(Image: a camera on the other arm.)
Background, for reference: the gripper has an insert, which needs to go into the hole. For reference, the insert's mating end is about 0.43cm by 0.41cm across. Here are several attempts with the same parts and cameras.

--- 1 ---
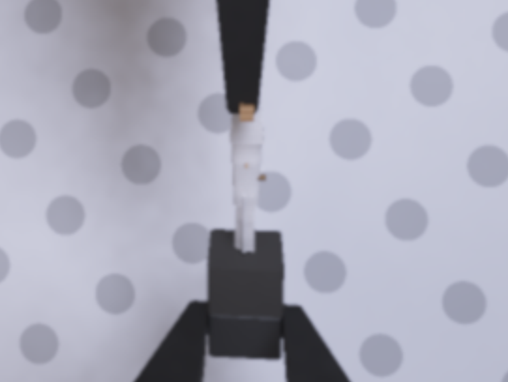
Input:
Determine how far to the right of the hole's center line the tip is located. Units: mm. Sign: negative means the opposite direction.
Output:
0.0

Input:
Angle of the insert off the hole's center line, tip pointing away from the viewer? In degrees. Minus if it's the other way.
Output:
0

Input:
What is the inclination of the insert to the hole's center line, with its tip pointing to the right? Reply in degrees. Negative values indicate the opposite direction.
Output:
0

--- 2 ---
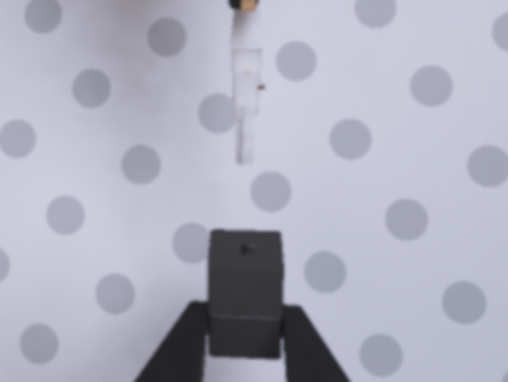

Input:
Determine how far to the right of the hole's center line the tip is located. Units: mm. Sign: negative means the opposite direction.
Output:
-0.3

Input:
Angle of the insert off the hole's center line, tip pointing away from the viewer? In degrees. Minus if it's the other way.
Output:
-6

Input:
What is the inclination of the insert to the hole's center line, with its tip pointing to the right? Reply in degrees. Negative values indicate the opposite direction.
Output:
0

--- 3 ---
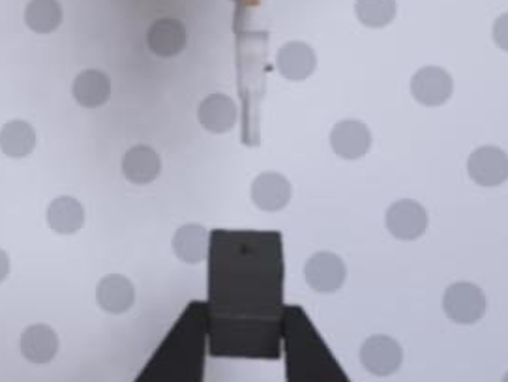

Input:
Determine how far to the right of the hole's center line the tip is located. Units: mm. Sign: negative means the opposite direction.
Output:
1.1

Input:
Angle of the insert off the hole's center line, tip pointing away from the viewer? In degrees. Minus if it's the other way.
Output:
10

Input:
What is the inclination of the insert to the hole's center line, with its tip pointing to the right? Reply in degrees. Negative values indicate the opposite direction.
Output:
1

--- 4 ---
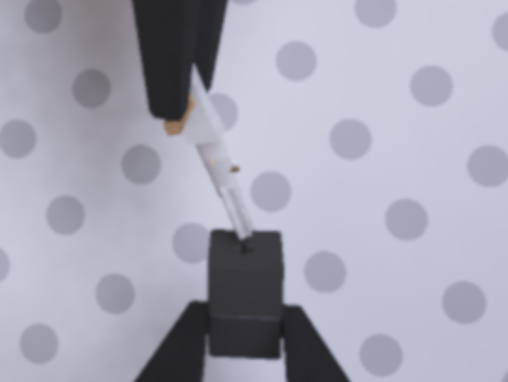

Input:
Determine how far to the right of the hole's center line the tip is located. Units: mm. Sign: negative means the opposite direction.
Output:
0.0

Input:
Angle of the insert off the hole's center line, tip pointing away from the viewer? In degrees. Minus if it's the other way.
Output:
9

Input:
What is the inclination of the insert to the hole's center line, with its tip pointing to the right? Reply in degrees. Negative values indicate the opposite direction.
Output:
18

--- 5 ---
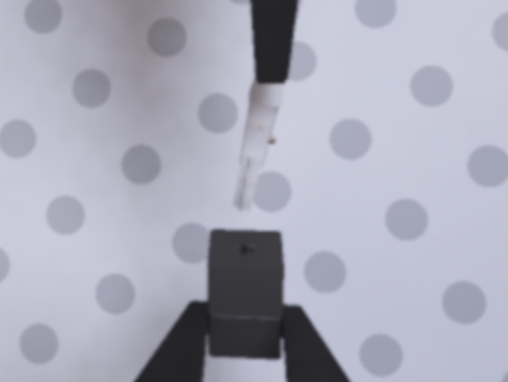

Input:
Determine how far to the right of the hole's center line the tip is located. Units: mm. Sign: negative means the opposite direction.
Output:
-0.9

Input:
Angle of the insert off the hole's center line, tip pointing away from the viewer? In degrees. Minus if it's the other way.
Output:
1

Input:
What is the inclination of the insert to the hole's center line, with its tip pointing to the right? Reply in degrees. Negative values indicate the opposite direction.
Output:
-10

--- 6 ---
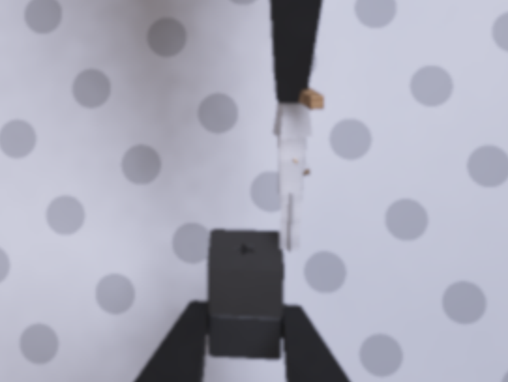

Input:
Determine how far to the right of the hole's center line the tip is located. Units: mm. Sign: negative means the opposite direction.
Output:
9.7

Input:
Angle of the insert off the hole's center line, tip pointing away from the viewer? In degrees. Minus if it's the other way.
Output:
-5

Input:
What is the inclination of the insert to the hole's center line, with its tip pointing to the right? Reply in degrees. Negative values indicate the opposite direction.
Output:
0

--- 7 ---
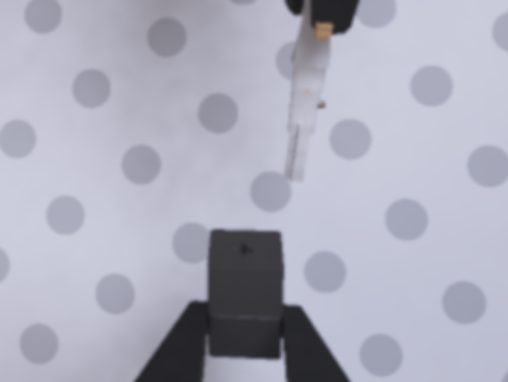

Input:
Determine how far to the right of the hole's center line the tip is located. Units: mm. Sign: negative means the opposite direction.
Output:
10.1

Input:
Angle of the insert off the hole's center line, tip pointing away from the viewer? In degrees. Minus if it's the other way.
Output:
3

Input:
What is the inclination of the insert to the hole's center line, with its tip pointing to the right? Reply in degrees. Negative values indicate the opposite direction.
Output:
-5
